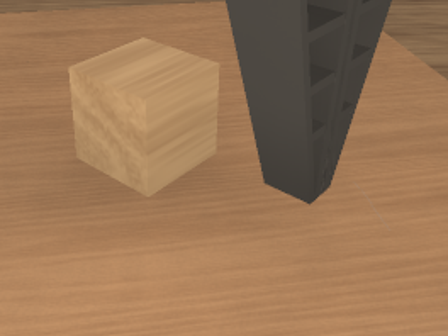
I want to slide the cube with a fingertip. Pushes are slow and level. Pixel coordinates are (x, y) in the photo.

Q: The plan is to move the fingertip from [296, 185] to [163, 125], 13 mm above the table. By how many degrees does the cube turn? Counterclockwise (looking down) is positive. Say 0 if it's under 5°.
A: 0
